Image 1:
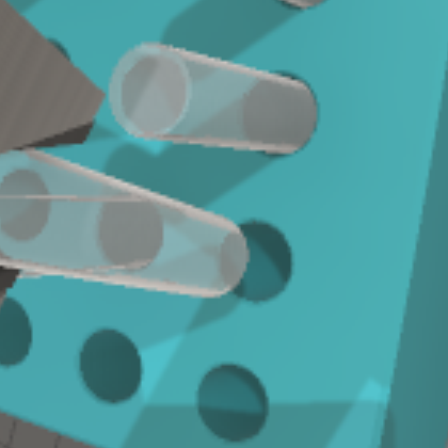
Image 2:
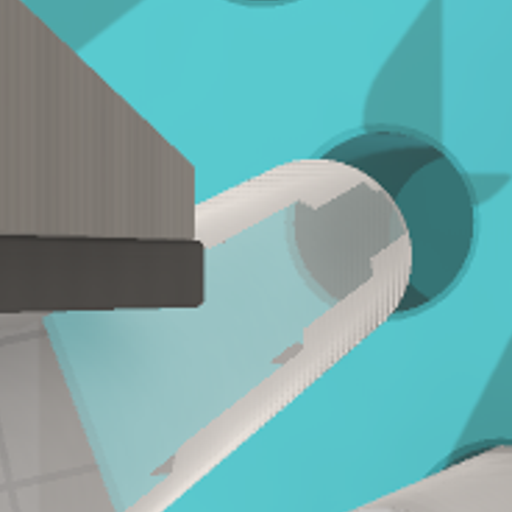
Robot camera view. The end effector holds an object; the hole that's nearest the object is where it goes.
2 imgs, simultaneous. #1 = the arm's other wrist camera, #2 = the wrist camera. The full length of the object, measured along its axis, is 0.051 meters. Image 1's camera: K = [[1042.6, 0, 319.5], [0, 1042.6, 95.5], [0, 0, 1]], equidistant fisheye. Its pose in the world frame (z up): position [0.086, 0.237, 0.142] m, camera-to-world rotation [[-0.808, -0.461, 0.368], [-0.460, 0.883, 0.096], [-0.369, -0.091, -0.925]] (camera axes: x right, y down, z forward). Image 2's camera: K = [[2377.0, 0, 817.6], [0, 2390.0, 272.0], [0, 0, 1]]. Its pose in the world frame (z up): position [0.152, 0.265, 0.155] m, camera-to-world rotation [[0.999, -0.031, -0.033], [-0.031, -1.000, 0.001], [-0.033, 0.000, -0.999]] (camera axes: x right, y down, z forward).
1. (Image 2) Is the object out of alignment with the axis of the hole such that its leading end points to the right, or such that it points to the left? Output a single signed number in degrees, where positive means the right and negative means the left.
+1

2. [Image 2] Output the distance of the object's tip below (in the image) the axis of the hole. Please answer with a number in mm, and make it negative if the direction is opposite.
+1

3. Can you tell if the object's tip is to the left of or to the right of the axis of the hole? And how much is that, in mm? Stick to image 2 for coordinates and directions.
0 mm

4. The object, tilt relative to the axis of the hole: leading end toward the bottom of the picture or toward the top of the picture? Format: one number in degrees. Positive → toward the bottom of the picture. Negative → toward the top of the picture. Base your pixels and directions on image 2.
-10

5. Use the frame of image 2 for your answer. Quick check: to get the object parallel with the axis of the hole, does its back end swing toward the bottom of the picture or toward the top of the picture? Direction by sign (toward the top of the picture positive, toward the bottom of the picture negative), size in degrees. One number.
+10
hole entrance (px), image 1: (253, 261)
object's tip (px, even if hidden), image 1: (212, 256)
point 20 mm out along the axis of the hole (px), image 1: (164, 272)
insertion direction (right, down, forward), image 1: [0.37, 0.09, 0.92]
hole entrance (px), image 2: (382, 222)
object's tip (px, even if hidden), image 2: (323, 249)
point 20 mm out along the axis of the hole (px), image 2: (279, 212)
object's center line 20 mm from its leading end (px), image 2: (189, 336)
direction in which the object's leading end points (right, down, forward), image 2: [0.04, -0.17, 0.98]
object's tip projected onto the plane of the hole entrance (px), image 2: (379, 251)
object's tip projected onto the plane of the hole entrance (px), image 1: (260, 251)

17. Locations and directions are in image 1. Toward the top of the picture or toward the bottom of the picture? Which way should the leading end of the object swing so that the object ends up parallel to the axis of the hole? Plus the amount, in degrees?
7° up
